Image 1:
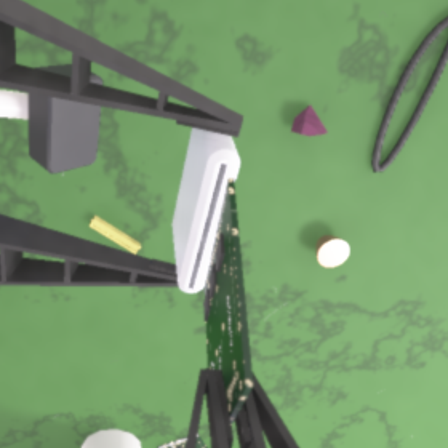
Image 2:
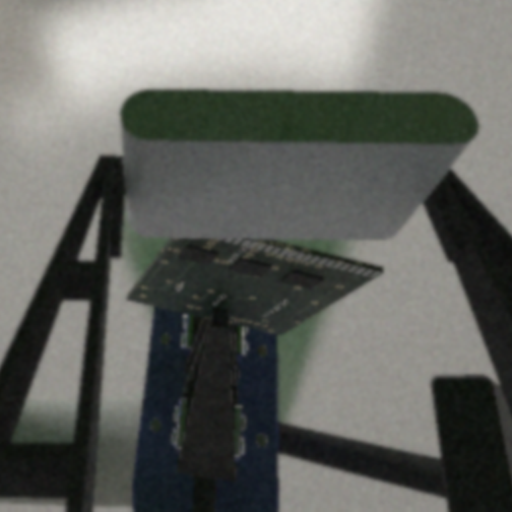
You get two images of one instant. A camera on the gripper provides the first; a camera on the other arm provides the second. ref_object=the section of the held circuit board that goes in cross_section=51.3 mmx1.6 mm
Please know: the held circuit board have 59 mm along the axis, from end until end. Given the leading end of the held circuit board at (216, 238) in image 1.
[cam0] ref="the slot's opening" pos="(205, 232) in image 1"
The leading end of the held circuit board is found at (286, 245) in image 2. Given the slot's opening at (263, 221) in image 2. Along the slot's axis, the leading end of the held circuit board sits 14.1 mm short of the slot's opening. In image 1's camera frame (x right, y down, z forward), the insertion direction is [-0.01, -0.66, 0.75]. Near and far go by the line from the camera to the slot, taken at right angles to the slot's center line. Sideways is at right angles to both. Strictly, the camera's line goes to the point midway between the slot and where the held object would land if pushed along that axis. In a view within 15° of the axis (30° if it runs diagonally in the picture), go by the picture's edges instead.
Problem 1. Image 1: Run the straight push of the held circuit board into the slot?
Not yet. Swing the held circuit board's rear end 7 deg to the right and 14 deg toward the viewer, pivoting on its leading end. Turn it 7 deg clockwise, as seen from its rear end. Shift the held circuit board 3.1 mm to the left and 7.0 mm away from the viewer. Then slide it straight in.
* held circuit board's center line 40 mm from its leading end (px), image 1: (224, 356)
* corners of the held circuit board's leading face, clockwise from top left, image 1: (227, 178), (233, 179), (208, 283), (204, 283)
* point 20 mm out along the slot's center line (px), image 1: (212, 269)
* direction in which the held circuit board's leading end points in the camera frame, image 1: [0.04, -0.83, 0.55]
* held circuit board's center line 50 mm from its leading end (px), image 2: (214, 307)
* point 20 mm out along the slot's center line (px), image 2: (251, 255)
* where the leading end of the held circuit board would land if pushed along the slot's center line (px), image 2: (297, 221)
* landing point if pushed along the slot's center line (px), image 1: (211, 214)
